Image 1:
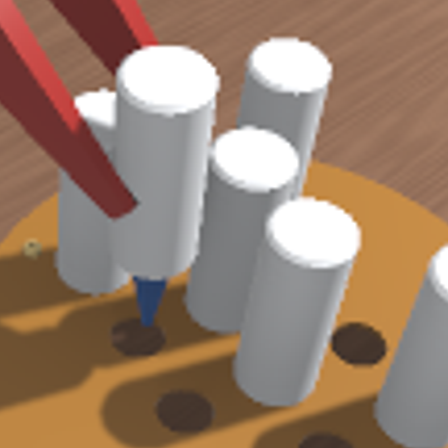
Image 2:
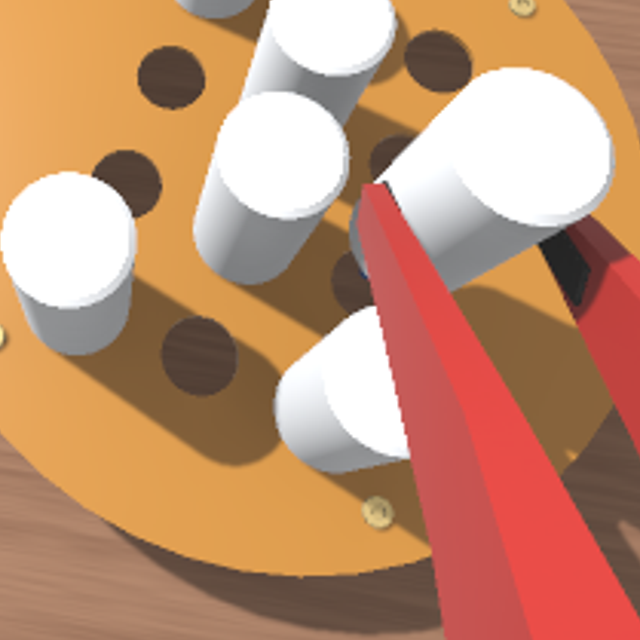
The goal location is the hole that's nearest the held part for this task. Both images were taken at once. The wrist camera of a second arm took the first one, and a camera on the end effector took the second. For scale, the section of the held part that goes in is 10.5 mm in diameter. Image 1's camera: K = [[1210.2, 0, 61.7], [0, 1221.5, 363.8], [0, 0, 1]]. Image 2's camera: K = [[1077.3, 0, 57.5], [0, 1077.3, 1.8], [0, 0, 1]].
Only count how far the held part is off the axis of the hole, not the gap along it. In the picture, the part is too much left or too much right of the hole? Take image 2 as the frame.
Too much left

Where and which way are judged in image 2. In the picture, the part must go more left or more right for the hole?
More right

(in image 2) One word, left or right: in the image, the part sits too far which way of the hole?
left

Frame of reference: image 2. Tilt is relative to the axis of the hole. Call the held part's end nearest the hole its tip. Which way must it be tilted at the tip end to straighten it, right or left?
right

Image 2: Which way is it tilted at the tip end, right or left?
left

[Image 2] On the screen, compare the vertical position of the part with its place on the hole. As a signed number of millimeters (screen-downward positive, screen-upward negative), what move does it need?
+1.1 mm
